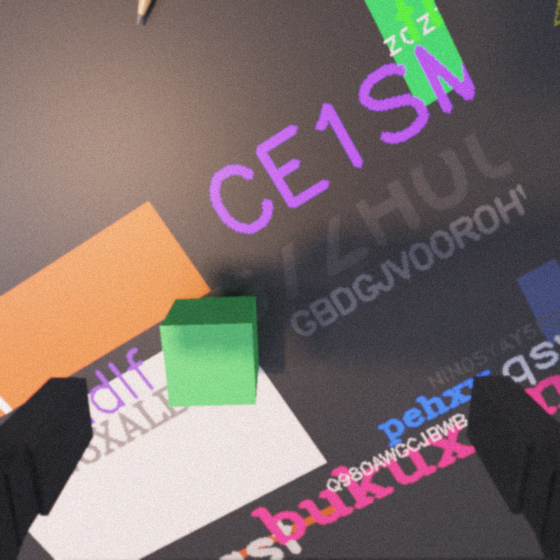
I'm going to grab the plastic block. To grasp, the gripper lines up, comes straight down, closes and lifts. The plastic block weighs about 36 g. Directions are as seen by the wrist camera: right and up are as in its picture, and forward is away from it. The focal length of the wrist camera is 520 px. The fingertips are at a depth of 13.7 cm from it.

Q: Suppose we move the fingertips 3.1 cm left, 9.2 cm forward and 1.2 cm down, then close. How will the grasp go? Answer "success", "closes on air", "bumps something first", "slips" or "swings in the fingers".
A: success

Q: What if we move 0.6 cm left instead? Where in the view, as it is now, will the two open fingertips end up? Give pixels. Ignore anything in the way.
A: (68, 407) and (446, 405)

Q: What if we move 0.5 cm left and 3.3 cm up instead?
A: (70, 283) and (448, 282)

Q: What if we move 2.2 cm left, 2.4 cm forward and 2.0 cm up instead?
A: (47, 322) and (369, 321)

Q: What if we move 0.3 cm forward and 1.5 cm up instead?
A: (95, 348) and (465, 347)
